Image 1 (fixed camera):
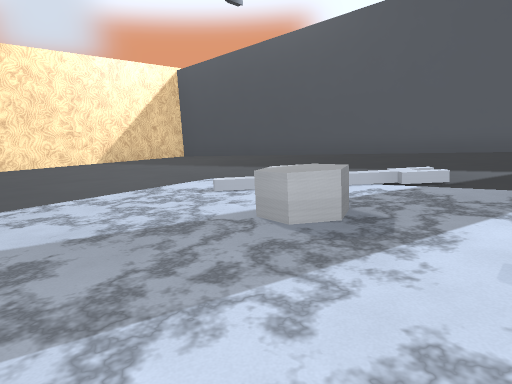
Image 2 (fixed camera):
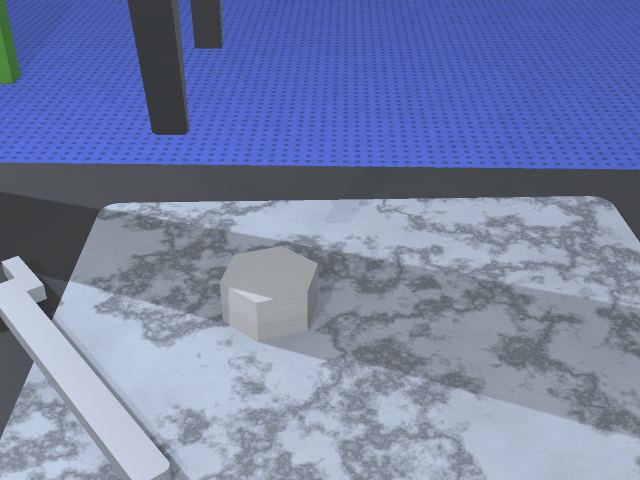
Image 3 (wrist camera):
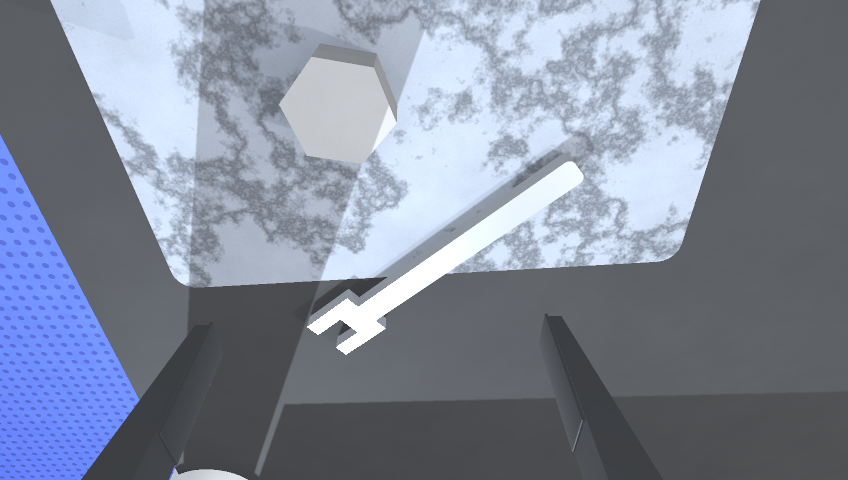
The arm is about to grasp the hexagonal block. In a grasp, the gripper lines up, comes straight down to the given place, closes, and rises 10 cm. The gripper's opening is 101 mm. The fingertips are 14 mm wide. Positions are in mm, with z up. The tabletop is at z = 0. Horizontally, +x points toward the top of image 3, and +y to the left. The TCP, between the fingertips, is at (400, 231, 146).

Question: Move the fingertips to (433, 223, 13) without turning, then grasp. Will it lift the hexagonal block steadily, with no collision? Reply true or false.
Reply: false

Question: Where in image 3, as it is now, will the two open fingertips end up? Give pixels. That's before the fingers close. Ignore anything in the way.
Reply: (305, 96) and (505, 93)
